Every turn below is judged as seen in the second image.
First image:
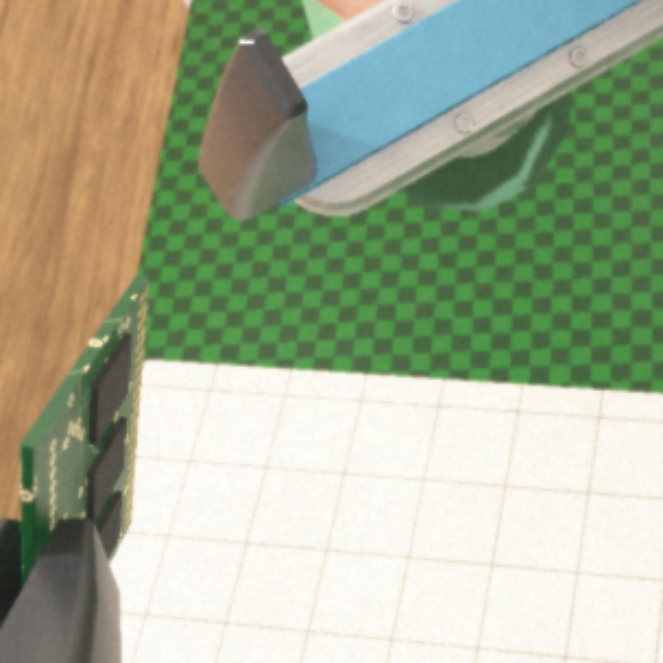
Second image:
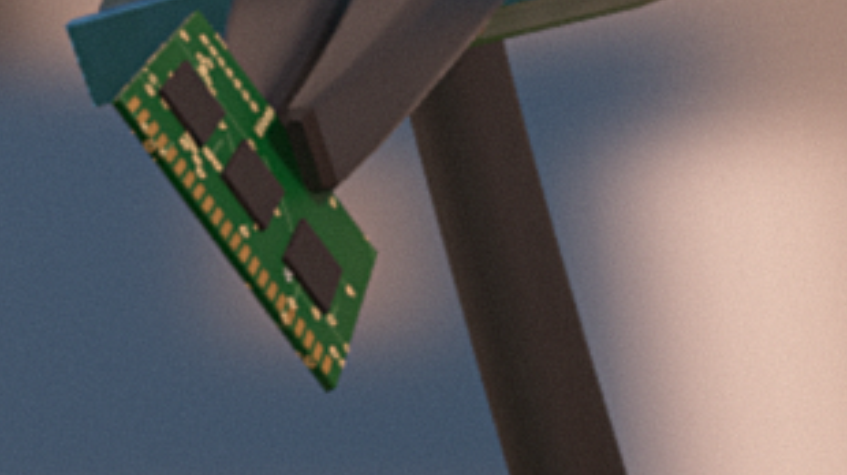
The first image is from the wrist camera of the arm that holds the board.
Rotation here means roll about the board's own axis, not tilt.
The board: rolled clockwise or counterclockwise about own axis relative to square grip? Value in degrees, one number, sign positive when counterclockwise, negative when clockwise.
18
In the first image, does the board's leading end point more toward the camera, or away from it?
away
